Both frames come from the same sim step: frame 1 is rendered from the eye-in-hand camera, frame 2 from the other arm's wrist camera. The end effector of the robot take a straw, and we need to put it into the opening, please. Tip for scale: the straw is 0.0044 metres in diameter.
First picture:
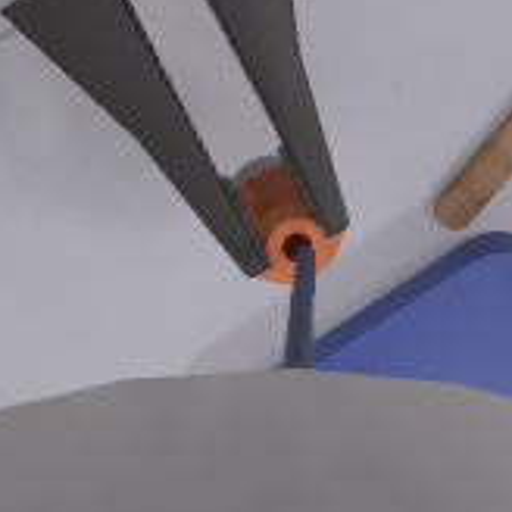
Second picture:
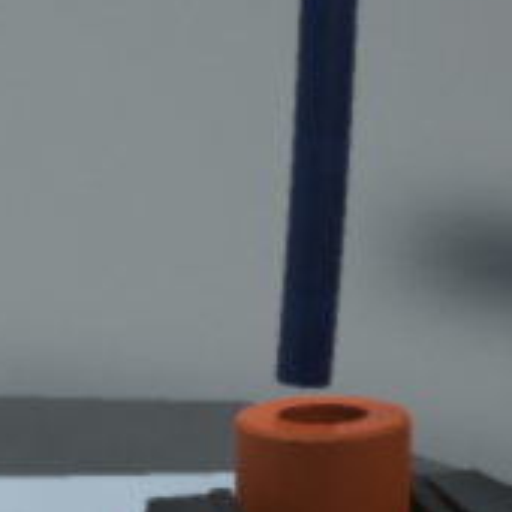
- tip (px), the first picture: x=305, y=253
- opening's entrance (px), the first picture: x=297, y=247
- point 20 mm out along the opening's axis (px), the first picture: x=305, y=263
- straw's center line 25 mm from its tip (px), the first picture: x=304, y=275
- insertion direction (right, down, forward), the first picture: [-0.10, -0.18, 0.98]
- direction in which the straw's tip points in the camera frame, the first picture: [0.00, -0.19, 0.98]
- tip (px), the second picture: x=303, y=381
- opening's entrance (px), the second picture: x=322, y=413
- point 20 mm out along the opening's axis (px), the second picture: x=315, y=149
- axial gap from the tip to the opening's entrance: 2 mm
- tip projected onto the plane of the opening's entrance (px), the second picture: x=303, y=410
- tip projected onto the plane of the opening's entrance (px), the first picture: x=304, y=252

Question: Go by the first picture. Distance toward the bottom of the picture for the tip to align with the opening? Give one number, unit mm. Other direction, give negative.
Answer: -1

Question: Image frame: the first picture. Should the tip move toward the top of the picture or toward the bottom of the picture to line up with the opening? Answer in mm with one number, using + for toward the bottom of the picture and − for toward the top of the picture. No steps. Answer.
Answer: -1

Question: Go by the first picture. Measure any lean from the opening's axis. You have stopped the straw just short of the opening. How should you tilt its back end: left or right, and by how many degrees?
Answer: Right, 6°

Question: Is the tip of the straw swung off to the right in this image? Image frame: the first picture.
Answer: Yes.
